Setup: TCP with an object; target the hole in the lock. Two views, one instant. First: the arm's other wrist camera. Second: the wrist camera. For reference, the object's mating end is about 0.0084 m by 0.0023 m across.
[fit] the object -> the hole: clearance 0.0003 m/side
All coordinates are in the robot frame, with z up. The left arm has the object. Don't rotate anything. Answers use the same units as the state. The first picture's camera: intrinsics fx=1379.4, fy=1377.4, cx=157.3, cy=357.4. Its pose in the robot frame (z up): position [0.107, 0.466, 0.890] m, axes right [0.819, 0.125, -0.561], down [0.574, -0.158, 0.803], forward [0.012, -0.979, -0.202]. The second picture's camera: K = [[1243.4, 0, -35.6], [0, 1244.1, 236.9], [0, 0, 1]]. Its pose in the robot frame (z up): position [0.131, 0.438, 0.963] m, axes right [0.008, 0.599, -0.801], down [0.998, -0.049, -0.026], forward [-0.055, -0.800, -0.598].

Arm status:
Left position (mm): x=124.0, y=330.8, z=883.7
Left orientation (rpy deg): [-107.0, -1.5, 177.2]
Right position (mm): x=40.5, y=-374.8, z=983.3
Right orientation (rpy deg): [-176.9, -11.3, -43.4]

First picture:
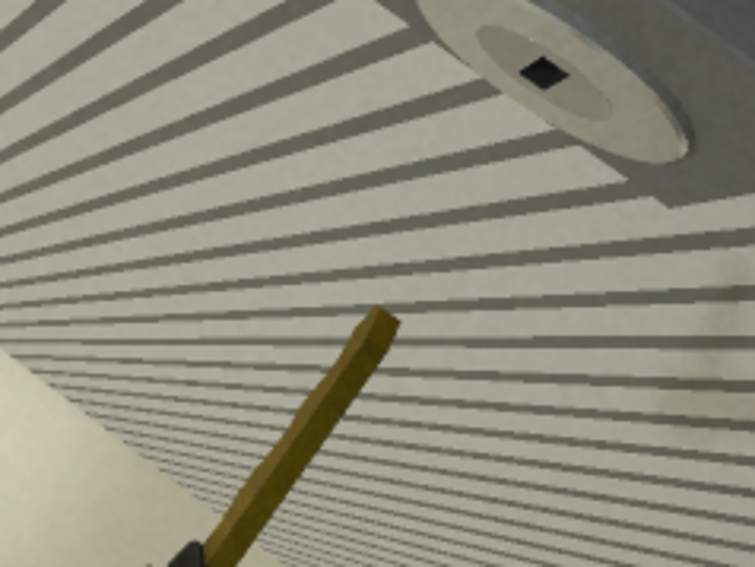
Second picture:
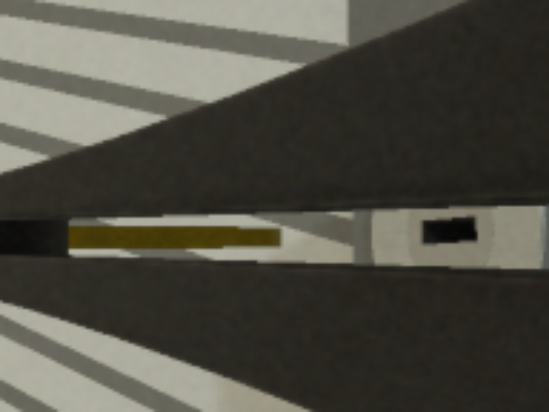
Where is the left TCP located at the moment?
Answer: x=124.0, y=330.8, z=883.7
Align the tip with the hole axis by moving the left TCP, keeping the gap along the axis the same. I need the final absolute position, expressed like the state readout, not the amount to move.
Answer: x=122.8, y=330.8, z=883.7
